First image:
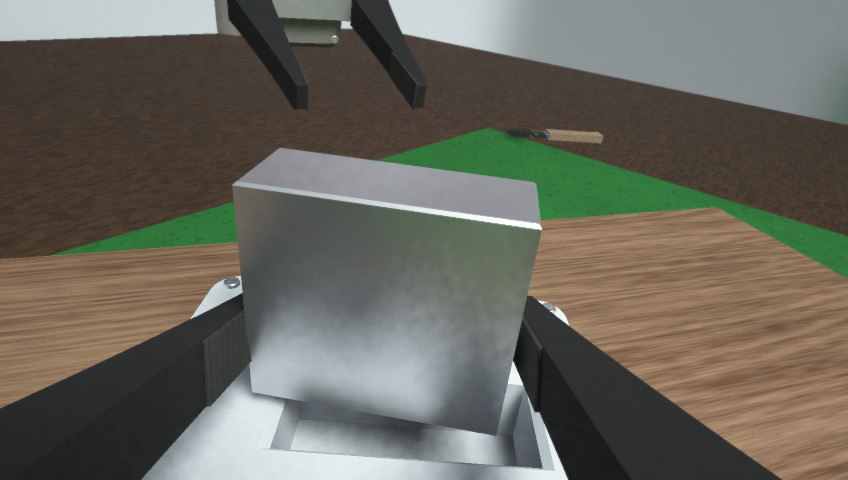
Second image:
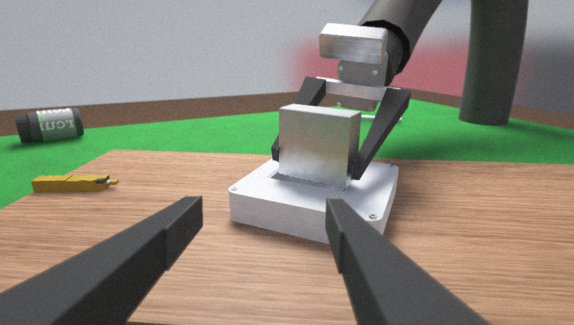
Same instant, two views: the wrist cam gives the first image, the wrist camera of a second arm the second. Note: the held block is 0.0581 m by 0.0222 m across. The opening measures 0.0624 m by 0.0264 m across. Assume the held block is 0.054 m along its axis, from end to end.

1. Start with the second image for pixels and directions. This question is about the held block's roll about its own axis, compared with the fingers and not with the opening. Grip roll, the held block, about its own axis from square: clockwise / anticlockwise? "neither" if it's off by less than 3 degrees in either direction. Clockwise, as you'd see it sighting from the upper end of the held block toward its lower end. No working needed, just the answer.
clockwise
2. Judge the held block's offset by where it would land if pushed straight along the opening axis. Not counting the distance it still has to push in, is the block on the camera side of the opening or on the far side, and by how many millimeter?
On the camera side, 6.6 mm.
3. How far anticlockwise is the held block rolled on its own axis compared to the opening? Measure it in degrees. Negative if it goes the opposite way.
-7
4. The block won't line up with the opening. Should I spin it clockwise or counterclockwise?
Spin it 7° counterclockwise.
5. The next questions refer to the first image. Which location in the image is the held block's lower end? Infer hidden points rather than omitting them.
(381, 382)
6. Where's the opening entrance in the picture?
(410, 407)
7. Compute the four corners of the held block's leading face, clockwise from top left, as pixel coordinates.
(288, 338), (495, 372), (492, 435), (256, 392)
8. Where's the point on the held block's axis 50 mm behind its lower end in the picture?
(393, 201)
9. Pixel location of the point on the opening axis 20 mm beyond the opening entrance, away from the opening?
(416, 345)
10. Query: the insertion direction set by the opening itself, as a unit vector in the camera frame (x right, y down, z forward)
[-0.09, 0.88, 0.47]
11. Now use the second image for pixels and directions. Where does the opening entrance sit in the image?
(309, 177)
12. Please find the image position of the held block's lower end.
(316, 176)
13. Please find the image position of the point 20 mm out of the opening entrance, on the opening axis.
(310, 154)
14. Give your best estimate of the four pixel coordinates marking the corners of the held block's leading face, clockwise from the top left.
(279, 173), (292, 166), (354, 179), (345, 189)
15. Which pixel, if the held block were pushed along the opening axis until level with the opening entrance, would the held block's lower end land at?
(316, 180)
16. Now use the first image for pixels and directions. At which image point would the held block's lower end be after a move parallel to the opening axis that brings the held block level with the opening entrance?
(381, 392)
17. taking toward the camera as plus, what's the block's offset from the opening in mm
-4.4 mm
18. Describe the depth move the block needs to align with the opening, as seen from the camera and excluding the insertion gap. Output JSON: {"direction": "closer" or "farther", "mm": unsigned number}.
{"direction": "closer", "mm": 4.4}
